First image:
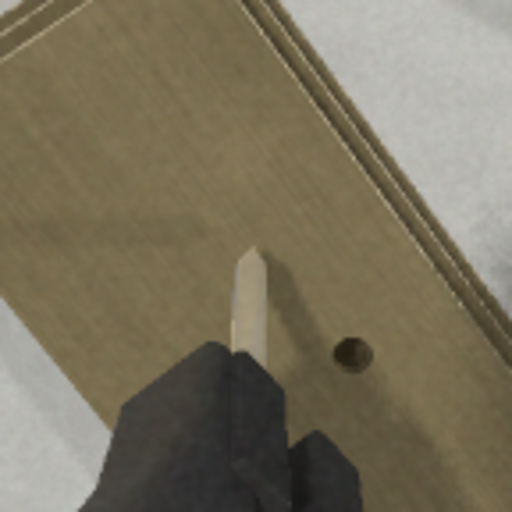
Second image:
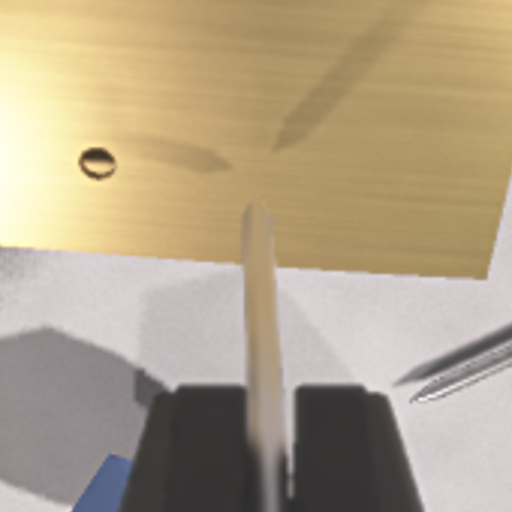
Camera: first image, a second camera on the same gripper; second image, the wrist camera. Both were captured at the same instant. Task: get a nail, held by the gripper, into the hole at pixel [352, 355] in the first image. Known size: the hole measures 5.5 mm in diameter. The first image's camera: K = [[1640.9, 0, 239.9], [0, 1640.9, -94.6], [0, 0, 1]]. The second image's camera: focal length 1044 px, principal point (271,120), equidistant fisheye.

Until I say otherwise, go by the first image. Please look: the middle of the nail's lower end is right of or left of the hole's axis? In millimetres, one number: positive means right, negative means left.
-12

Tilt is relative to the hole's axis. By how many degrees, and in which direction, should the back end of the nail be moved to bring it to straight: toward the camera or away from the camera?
2°, away from the camera

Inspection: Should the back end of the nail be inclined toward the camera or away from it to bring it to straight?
The back end should be inclined 2° away from the camera.

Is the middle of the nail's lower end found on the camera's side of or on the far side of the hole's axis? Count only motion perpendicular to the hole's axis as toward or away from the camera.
camera's side

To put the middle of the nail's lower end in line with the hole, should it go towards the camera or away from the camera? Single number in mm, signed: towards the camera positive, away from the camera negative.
-20
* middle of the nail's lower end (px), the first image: (251,249)
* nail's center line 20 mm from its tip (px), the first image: (249,323)
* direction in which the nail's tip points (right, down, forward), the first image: [0.02, -0.22, 0.97]
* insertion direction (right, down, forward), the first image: [0.00, -0.25, 0.97]
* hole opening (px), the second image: (97,163)
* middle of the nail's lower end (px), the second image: (255,194)
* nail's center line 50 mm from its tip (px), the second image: (268,457)
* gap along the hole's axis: 6 mm
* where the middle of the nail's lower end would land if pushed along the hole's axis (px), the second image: (256,172)
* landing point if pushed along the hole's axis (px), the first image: (251,228)

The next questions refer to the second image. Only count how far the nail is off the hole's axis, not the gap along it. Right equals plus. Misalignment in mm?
23 mm

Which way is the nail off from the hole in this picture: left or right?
right
